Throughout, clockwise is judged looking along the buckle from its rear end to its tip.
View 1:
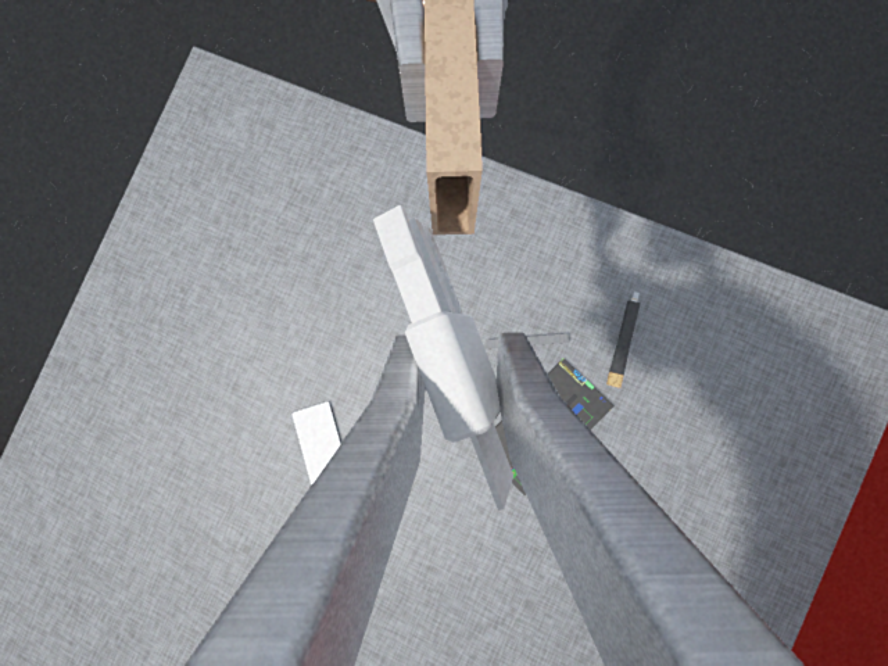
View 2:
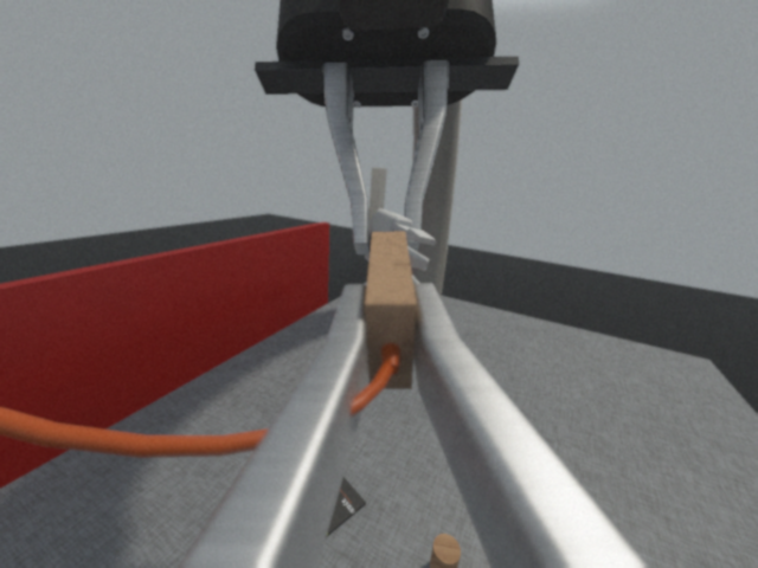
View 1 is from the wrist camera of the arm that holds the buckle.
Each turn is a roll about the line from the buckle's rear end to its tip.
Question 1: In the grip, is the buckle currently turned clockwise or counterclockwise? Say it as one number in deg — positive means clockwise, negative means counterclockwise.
-17
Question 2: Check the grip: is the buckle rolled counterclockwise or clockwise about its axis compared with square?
Counterclockwise
